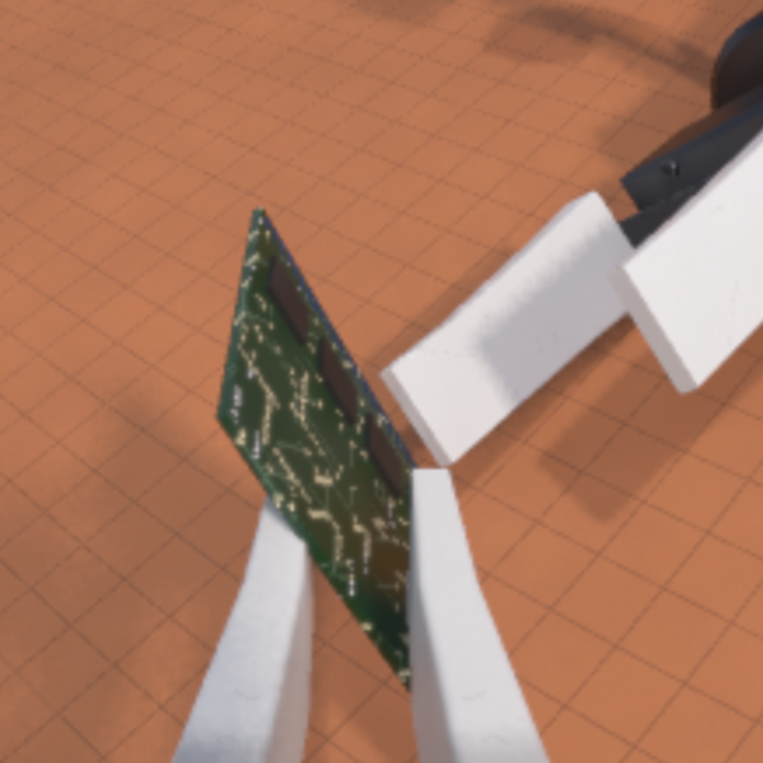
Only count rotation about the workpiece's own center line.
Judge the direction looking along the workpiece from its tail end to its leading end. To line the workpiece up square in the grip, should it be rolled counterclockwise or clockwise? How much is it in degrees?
clockwise, 27 degrees
